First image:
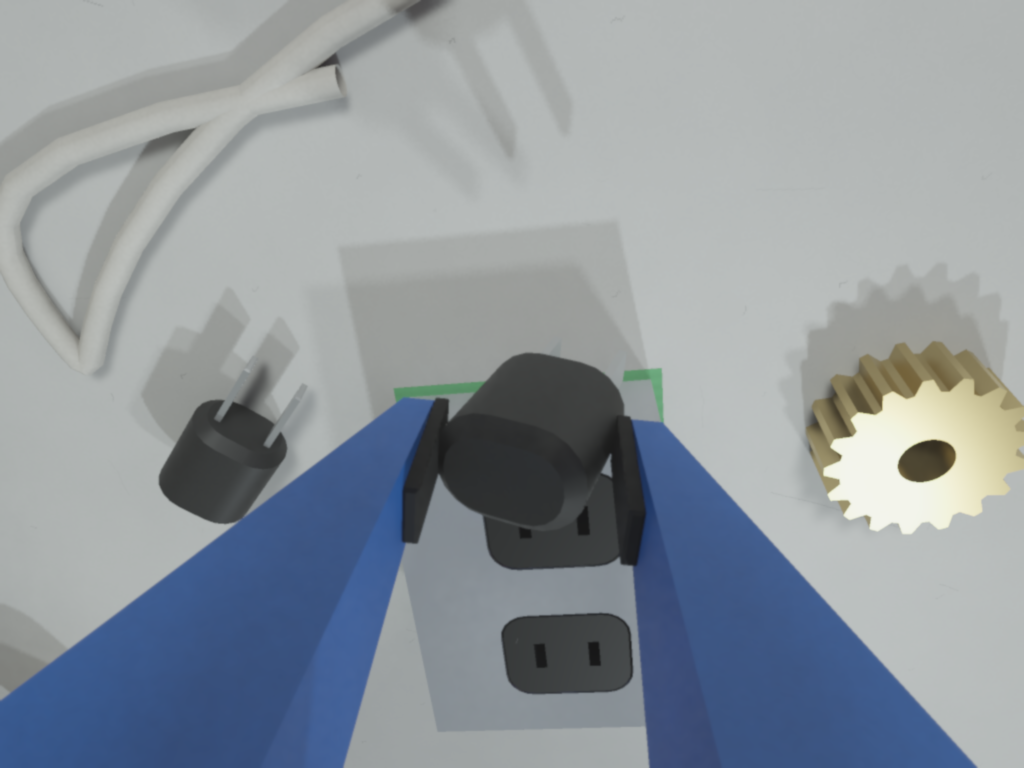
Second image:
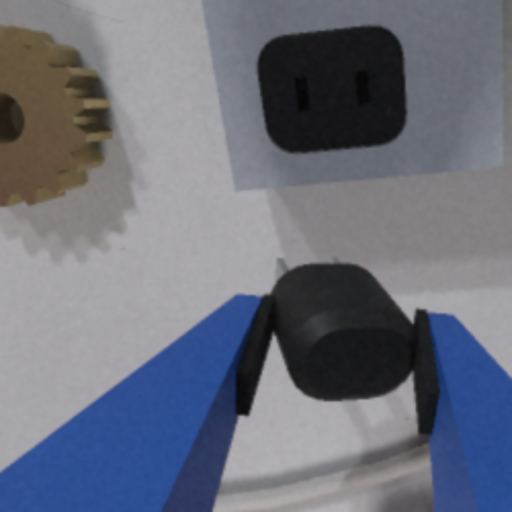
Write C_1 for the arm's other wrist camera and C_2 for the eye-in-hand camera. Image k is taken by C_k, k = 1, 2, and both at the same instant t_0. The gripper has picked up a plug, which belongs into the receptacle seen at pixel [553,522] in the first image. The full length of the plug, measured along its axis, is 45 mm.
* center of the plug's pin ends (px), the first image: (589, 357)
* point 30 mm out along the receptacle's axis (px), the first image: (550, 618)
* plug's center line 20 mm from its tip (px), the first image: (556, 404)
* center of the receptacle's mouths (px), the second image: (332, 92)
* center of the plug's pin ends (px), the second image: (305, 269)
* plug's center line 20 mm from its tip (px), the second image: (325, 303)
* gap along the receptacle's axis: 0.0023 m
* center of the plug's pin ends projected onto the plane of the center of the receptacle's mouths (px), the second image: (306, 266)
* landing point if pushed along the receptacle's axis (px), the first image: (588, 353)

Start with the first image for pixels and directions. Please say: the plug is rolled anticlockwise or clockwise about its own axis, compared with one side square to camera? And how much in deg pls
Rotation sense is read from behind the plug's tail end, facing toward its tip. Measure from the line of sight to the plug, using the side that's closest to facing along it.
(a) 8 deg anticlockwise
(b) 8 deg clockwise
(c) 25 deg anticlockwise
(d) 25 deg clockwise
c

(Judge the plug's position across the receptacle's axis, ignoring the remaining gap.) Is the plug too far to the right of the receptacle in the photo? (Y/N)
Y

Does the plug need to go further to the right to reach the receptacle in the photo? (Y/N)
N

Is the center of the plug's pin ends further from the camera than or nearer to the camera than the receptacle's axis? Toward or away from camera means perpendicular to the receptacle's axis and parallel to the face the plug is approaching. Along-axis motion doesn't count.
nearer

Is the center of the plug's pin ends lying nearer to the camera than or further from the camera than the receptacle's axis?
nearer

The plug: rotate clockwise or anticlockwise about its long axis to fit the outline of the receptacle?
anticlockwise

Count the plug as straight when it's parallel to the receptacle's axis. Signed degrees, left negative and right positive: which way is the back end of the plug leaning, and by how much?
-17°

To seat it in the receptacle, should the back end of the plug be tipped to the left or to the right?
right

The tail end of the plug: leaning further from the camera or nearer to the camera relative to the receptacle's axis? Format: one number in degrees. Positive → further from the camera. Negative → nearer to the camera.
2

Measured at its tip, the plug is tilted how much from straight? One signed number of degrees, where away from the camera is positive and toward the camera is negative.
-2°
